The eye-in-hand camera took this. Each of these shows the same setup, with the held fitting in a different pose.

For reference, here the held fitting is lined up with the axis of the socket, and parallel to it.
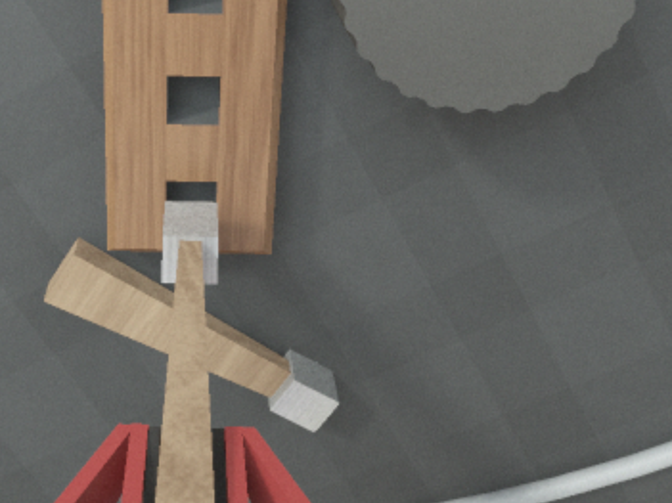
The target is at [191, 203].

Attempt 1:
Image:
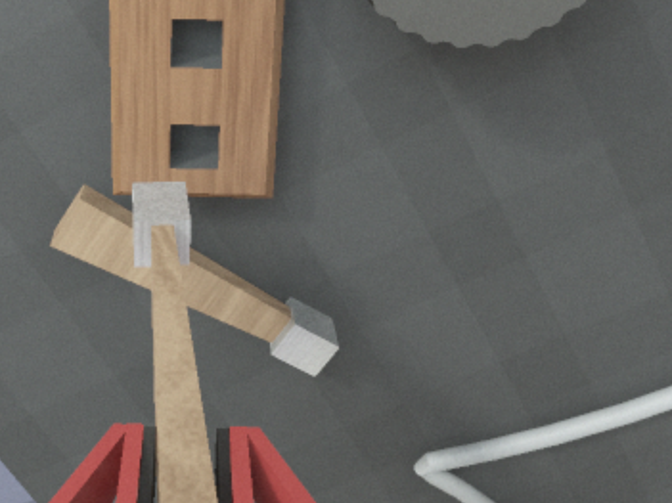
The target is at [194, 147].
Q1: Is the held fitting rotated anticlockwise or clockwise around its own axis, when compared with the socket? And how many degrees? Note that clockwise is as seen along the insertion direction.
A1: 0 deg
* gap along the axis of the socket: 14.4 mm

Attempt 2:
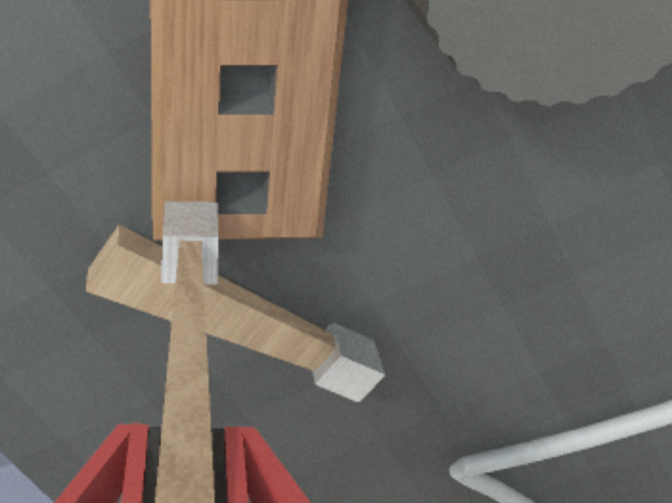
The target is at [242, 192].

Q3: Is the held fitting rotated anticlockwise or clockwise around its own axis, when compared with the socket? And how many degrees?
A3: 0 deg
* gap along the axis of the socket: 1.7 mm

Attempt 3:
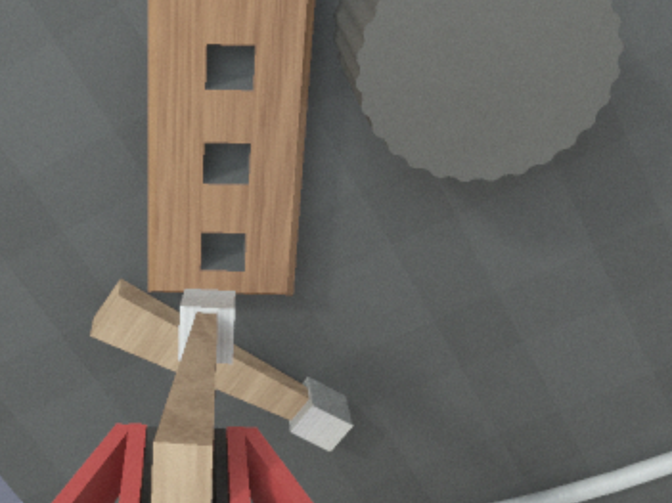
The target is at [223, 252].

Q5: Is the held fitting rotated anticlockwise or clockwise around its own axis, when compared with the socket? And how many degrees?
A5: 0 deg
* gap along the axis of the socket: 24.2 mm

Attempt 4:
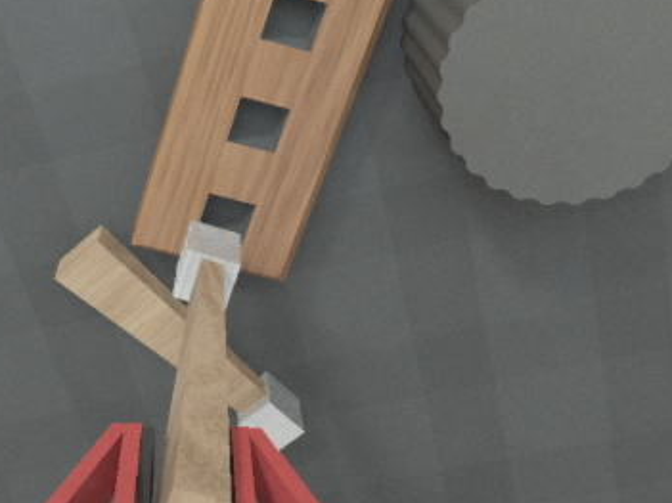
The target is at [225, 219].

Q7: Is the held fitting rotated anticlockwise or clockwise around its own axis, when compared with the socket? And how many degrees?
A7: 0 deg
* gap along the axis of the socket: 10.7 mm

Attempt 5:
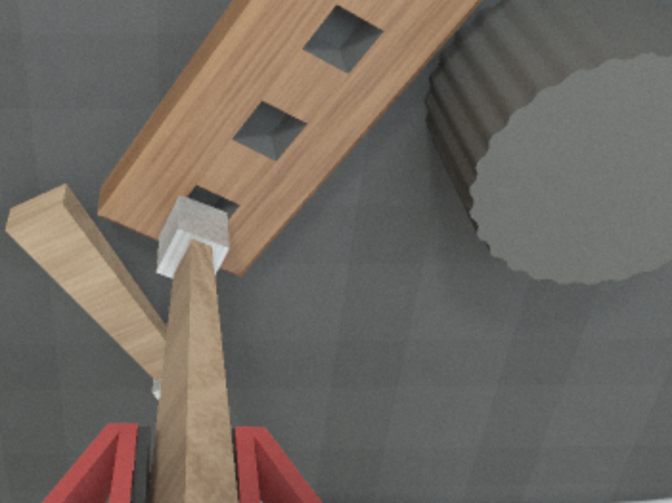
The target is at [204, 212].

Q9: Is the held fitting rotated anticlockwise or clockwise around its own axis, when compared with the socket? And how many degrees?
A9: anticlockwise, 8 deg
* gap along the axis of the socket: 3.2 mm

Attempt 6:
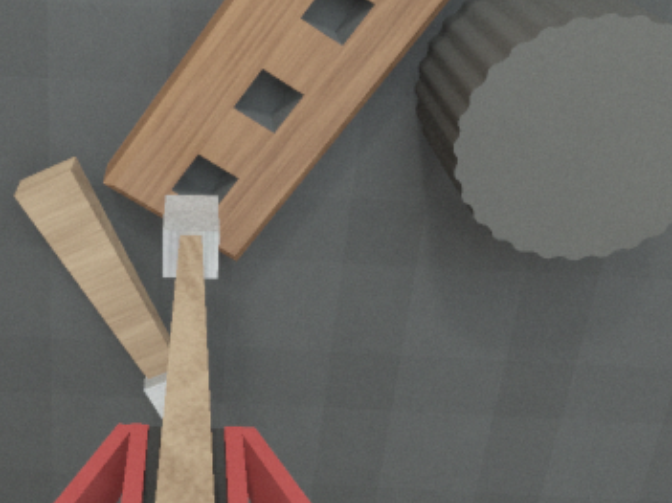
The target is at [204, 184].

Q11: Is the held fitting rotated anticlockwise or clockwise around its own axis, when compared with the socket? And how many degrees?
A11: anticlockwise, 33 deg
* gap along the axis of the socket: 12.1 mm

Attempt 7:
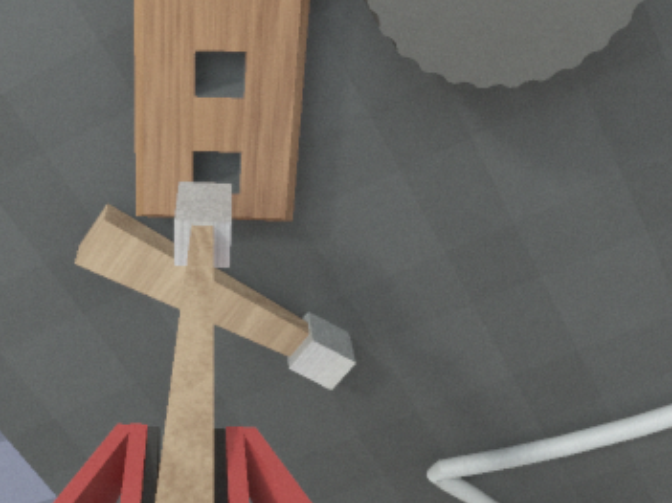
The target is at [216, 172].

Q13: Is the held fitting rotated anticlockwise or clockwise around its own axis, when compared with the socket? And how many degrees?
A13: 0 deg
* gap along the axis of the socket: 15.3 mm
